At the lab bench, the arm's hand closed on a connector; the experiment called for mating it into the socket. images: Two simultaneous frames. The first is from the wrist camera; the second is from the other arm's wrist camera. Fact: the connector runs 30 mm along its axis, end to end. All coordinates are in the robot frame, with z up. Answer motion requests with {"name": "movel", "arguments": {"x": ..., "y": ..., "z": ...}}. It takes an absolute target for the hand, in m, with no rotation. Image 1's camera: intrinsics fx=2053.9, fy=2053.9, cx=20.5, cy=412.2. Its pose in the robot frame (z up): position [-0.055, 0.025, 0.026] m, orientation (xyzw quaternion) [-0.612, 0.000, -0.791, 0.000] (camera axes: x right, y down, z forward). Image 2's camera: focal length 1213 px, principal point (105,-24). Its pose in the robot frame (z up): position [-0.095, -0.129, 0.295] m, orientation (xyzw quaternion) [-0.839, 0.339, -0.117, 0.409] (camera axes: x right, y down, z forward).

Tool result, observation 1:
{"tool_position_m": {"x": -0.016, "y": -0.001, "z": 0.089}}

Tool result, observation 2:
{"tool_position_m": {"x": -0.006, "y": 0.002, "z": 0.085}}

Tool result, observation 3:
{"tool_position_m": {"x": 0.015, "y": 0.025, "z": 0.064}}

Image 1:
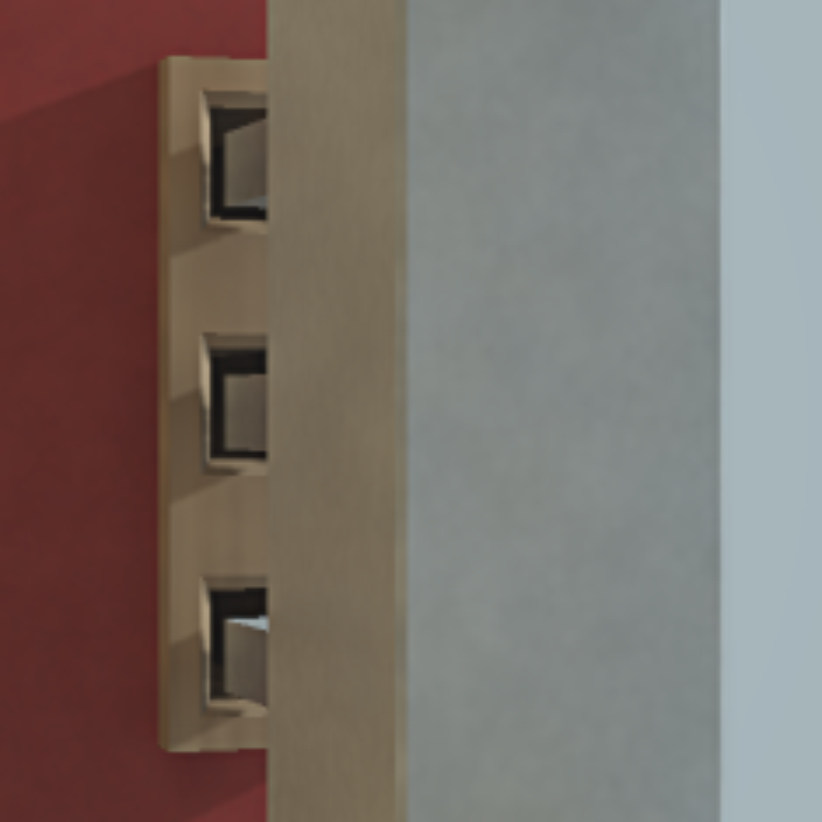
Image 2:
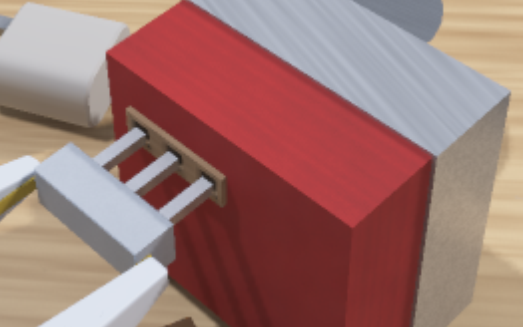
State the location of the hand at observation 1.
{"x": -0.016, "y": -0.001, "z": 0.089}
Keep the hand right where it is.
{"name": "movel", "arguments": {"x": 0.015, "y": 0.025, "z": 0.064}}
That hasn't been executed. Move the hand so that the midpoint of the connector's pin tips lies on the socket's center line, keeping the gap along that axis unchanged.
{"name": "movel", "arguments": {"x": 0.015, "y": 0.025, "z": 0.064}}
